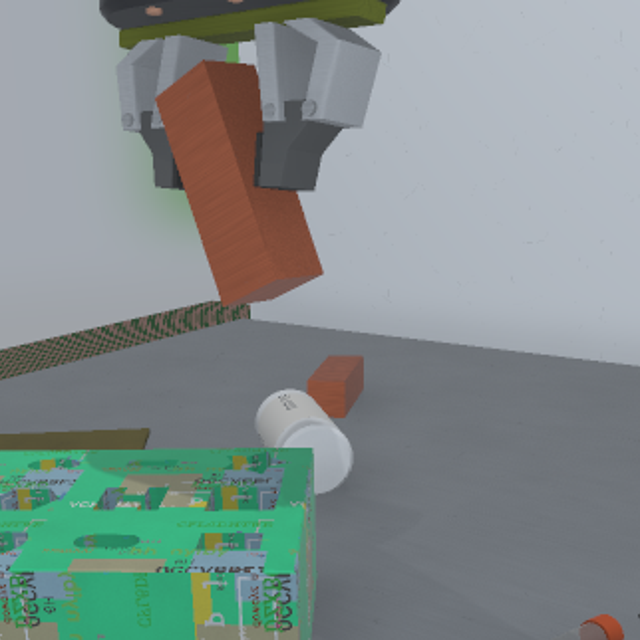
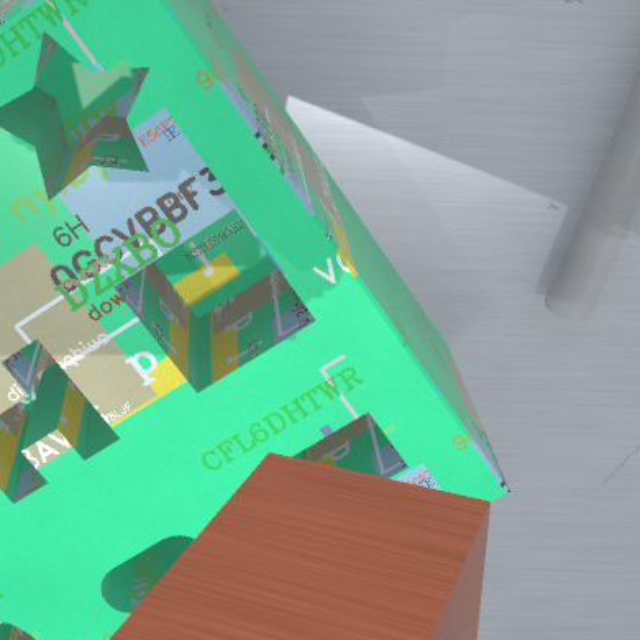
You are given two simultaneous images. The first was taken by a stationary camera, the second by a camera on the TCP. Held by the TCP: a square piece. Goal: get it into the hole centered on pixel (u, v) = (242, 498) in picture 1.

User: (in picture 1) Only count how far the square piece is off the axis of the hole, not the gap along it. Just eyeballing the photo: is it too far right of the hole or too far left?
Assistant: It's too far right.
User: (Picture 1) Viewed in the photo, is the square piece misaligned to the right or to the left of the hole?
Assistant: Right
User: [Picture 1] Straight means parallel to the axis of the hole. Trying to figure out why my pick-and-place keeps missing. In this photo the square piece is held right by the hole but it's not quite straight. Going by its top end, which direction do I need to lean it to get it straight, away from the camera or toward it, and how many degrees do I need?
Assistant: Toward the camera, 19°
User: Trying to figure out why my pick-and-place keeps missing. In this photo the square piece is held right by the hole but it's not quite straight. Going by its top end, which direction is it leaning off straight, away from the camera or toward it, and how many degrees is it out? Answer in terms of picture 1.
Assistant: Away from the camera, 19°
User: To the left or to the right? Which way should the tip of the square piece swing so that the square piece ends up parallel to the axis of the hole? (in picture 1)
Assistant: left
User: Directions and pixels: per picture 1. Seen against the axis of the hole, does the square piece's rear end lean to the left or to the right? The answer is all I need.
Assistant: left
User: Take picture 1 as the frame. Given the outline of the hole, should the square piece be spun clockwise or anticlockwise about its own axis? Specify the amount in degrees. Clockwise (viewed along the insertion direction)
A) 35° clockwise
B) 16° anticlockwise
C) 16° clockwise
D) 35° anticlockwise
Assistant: D
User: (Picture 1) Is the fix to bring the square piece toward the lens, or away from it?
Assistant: Away from the lens, 9 mm.
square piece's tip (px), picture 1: (273, 290)
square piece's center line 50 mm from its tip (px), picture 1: (226, 147)
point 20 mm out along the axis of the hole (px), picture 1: (240, 445)
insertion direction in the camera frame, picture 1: [0.06, 0.94, 0.33]
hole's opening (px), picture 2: (215, 303)
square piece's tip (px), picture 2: (369, 574)
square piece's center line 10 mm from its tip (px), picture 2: (341, 624)
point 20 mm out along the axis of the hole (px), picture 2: (216, 357)
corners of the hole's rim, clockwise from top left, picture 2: (113, 287), (234, 208), (316, 320), (197, 393)
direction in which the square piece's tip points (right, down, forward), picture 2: [0.41, -0.27, 0.87]
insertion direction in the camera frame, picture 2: [0.00, -0.37, 0.93]
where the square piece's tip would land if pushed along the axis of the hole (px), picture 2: (311, 293)
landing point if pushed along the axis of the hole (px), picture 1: (281, 505)
